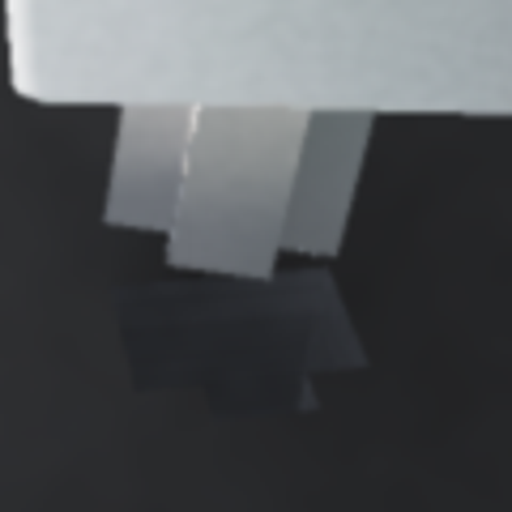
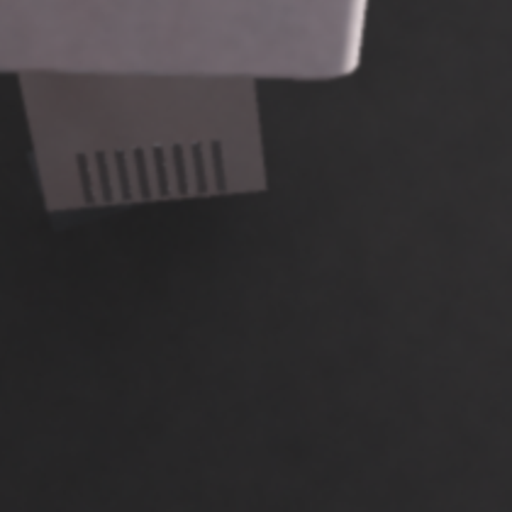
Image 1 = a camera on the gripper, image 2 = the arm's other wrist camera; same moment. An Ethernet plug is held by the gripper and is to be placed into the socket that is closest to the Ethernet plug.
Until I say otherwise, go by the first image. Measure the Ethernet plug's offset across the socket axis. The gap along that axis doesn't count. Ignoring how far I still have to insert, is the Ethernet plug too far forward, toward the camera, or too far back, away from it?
It's too far back.
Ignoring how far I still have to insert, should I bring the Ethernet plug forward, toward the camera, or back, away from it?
I should bring it forward.
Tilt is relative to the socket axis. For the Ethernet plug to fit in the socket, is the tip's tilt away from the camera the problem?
Yes
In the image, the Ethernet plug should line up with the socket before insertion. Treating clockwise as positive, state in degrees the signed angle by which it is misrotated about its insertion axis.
+17°
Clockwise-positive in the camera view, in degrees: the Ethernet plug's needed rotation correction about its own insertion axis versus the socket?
-17°
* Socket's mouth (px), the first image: [237, 326]
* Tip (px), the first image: [223, 196]
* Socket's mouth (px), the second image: [136, 161]
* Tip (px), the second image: [155, 160]
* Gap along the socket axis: 4 mm
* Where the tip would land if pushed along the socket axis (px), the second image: [164, 216]
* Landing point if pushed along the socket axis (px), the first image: [211, 258]
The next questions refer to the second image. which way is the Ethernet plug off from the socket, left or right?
right
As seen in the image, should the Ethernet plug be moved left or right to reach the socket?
Left
